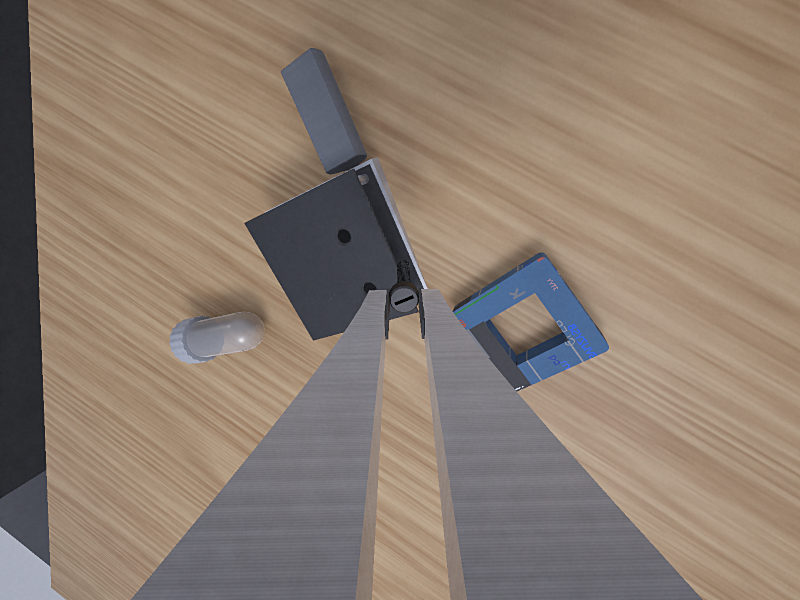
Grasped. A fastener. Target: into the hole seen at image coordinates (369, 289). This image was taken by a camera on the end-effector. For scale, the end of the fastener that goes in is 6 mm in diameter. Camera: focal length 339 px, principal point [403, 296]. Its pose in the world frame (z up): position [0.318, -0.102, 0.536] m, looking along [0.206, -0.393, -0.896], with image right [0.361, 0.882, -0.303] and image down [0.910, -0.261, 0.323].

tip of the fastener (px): [403, 265]
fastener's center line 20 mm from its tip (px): [403, 282]
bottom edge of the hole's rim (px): [369, 295]
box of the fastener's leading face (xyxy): [397, 259, 409, 270]
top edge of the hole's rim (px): [368, 283]
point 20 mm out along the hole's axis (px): [355, 306]
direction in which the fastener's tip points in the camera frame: [-0.01, -0.46, 0.89]
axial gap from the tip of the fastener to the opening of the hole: 9.8 mm
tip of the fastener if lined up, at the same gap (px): [362, 297]
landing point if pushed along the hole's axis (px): [408, 258]
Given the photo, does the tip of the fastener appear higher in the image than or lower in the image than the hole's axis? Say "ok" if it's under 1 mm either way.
higher
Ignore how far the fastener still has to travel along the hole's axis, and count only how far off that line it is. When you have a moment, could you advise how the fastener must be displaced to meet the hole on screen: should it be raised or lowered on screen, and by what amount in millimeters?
Lowered, 19.9 mm
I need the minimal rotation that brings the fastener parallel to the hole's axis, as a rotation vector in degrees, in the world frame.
[14, -7, -2]
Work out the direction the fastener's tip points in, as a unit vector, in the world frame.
[-0.24, -0.24, -0.94]
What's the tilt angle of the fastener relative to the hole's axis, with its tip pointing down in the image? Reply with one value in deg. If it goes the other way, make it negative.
-1
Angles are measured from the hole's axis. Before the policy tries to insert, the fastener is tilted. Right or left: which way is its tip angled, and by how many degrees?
Left, 15 degrees
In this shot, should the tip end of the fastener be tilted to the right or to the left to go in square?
It should be tilted to the right.
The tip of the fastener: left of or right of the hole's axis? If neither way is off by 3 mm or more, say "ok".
right
